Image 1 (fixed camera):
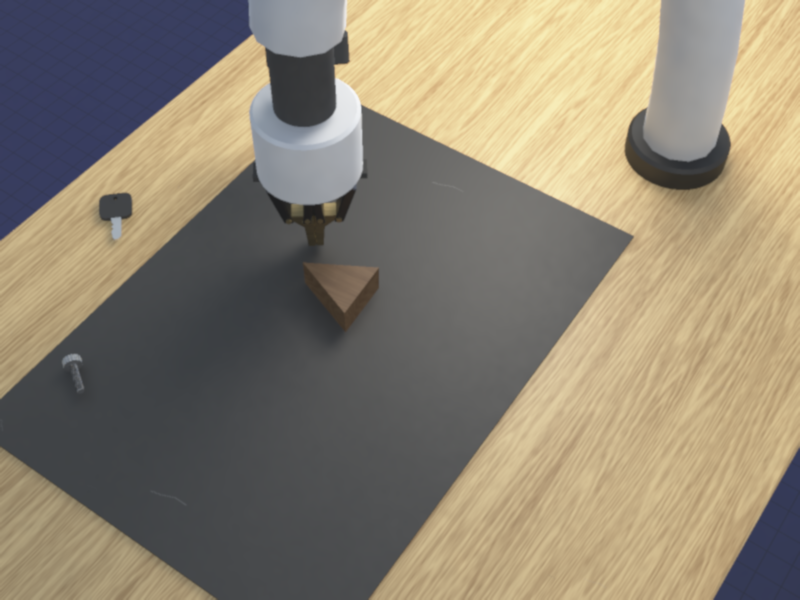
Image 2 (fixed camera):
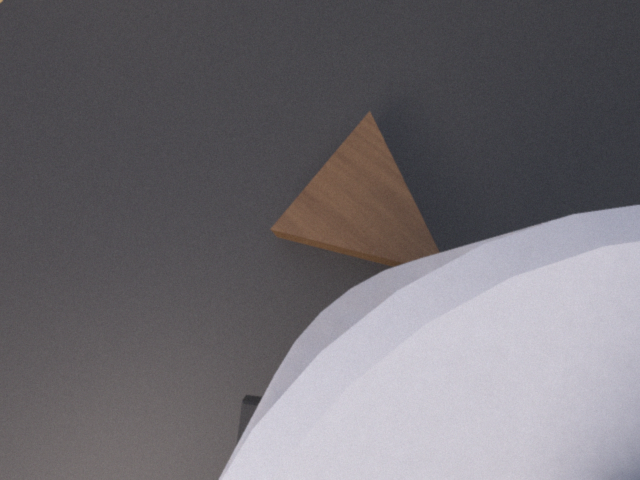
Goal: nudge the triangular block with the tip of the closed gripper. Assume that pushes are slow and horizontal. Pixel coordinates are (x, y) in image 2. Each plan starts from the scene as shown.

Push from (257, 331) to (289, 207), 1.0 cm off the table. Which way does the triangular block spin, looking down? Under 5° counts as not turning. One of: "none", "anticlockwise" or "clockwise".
clockwise

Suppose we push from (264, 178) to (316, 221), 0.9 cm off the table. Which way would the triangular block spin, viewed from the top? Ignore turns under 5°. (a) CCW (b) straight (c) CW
a

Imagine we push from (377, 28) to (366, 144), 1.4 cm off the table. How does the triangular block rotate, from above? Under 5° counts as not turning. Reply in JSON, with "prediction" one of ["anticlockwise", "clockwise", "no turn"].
{"prediction": "no turn"}
